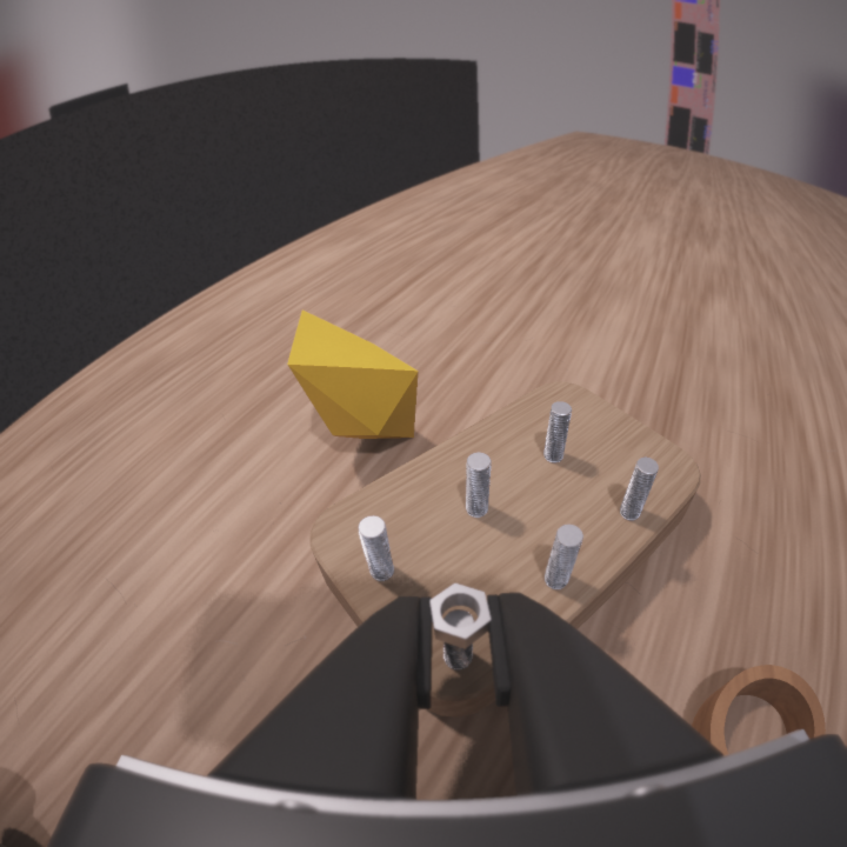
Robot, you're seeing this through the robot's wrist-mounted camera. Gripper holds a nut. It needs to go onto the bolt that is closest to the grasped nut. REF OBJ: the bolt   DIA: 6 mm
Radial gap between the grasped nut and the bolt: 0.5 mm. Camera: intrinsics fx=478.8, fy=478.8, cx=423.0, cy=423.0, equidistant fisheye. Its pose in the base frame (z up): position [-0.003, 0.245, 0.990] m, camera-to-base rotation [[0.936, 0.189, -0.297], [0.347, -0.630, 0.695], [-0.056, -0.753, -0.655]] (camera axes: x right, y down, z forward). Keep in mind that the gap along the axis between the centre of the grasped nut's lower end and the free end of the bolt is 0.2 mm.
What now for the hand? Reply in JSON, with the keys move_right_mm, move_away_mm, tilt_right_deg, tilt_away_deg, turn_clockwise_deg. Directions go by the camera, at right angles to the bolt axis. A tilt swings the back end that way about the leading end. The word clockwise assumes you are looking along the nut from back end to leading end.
{"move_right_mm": -0.2, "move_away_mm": 0.0, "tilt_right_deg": 0, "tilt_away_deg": 0, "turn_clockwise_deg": 0}
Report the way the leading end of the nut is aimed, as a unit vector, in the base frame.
[0.00, 0.00, -1.00]
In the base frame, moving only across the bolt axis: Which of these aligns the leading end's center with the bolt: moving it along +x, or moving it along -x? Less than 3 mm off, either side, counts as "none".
none
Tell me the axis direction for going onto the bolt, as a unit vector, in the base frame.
[0.00, 0.00, -1.00]
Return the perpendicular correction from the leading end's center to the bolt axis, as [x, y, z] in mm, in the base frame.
[-0.2, 0.0, 0.0]
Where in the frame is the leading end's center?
(459, 622)
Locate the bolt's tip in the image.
(458, 622)
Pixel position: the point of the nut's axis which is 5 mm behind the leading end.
(460, 610)
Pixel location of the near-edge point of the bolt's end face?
(458, 636)
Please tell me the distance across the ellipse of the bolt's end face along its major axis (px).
32 px
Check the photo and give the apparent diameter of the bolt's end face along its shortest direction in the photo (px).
28 px
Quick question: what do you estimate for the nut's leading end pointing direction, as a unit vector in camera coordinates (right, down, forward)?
[0.05, 0.76, 0.65]
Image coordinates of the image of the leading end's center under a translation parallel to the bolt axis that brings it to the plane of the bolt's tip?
(459, 622)
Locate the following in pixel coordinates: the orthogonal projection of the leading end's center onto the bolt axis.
(458, 622)
